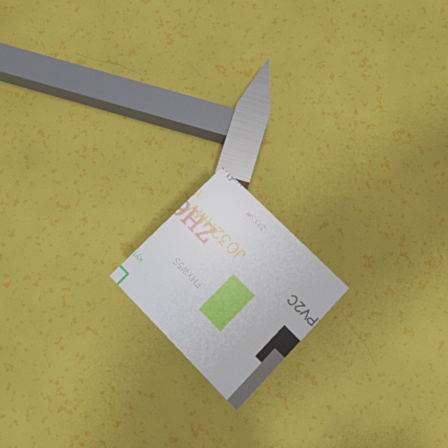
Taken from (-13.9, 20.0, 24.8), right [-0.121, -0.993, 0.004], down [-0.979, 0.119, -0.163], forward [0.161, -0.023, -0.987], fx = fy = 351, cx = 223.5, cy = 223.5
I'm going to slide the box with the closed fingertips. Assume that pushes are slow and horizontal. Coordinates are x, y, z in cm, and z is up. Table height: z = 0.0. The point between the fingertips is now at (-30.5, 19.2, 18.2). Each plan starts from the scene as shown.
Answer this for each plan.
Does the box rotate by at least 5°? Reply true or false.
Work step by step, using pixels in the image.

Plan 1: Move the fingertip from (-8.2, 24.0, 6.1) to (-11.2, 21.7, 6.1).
Center of mass: (228, 281)
Path: (138, 187) to (185, 235)
Looking along the push, its line passes 0.1 cm left of the center of mass.
That leaves almost no lever to turn it.
Answer: false

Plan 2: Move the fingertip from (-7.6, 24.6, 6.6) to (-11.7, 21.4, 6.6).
Center of mass: (228, 281)
Path: (123, 175) to (191, 243)
The line of the push goes through the center of mass.
That leaves almost no lever to turn it.
Answer: false

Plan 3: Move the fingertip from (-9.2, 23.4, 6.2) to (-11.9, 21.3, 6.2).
Center of mass: (228, 281)
Path: (149, 202) to (194, 247)
The line of the push goes through the center of mass.
That leaves almost no lever to turn it.
Answer: false
